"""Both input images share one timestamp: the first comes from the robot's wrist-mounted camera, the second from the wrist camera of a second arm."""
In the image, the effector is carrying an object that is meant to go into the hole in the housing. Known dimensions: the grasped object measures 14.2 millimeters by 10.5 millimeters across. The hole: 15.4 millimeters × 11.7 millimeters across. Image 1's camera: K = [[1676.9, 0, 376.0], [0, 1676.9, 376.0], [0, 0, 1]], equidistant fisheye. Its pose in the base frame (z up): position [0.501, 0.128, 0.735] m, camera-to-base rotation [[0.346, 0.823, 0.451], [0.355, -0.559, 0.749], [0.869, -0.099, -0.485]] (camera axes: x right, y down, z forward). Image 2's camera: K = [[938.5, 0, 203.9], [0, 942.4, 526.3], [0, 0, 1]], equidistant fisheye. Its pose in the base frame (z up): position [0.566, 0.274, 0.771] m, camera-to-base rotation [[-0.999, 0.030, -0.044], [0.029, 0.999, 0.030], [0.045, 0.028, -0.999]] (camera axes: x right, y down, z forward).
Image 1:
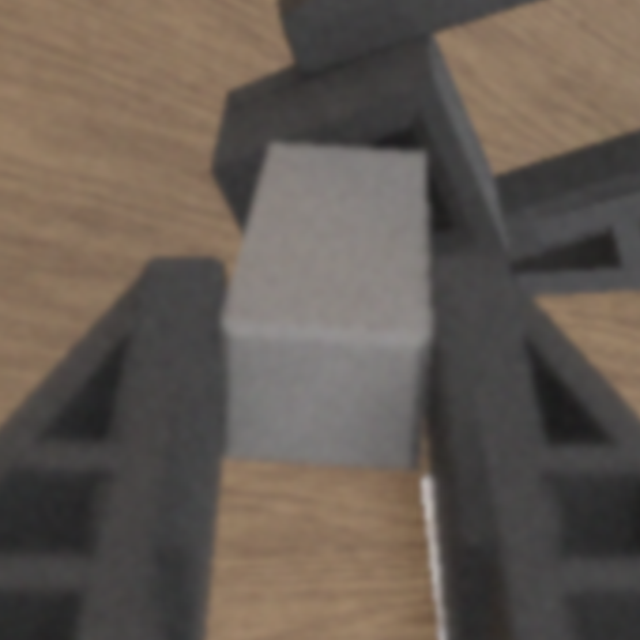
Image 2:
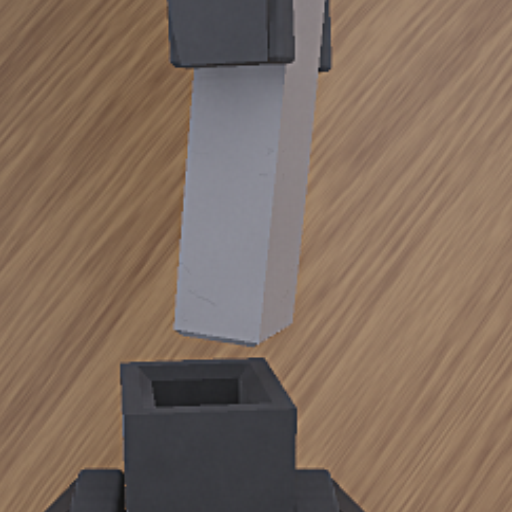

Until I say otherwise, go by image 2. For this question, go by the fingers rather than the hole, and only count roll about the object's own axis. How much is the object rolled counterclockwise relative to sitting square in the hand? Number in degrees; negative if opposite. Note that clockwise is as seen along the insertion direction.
-3

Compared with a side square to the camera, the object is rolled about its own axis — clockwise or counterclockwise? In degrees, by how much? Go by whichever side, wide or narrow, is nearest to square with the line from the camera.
18 degrees clockwise

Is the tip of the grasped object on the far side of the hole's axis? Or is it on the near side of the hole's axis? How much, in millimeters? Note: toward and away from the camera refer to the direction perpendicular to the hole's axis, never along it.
0 mm

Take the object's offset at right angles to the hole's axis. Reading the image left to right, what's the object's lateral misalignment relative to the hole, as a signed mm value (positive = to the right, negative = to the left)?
+4 mm

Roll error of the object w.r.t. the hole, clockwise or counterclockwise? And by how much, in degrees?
27 degrees clockwise
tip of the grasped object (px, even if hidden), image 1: (344, 199)
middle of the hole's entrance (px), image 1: (360, 212)
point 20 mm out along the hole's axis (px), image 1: (361, 301)
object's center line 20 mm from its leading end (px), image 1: (336, 272)
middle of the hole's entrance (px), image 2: (200, 383)
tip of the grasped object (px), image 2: (235, 331)
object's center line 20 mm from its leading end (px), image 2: (250, 169)
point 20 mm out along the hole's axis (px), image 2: (199, 222)
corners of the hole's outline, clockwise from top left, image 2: (150, 369), (239, 365), (256, 399), (156, 403)
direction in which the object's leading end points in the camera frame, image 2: [-0.08, 0.91, 0.41]
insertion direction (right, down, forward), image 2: [0.01, 0.91, 0.42]
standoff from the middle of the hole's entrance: 6 mm
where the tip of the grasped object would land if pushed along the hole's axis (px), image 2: (235, 382)
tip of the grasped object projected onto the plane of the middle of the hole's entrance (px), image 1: (344, 174)
